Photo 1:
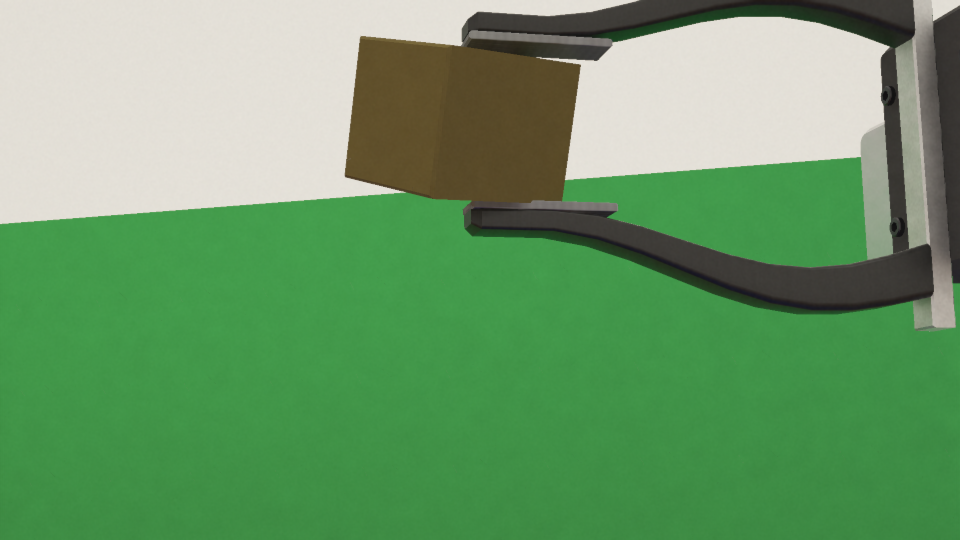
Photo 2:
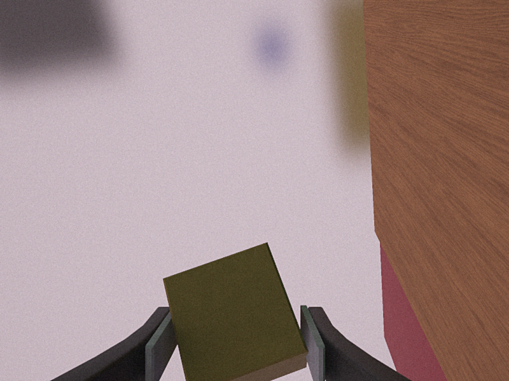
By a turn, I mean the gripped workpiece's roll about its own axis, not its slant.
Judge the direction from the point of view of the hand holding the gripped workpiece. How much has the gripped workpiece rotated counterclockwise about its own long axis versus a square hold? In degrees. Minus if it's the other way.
18
